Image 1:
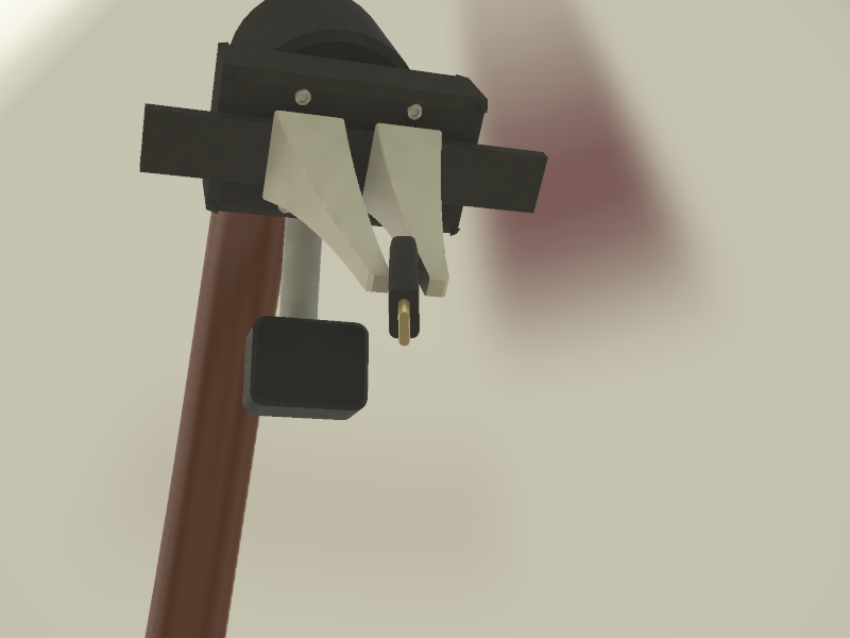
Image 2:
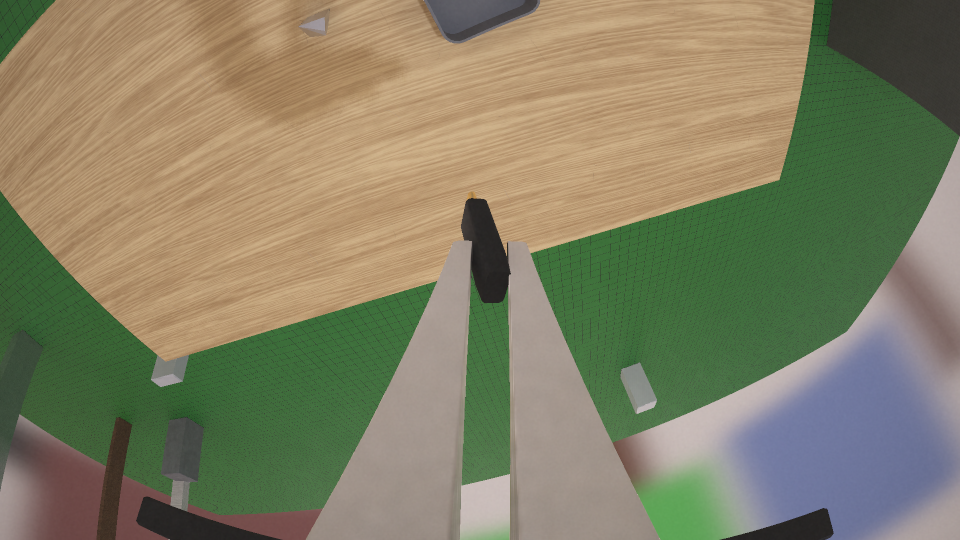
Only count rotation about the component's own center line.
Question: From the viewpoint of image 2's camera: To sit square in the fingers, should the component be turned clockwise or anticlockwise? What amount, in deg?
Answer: 11° anticlockwise

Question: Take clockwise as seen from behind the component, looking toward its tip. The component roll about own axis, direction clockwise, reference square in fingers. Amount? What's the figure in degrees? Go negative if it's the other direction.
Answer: 11

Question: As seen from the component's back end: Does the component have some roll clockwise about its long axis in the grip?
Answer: yes

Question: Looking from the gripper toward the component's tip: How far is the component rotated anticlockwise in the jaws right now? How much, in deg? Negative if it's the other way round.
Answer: -11
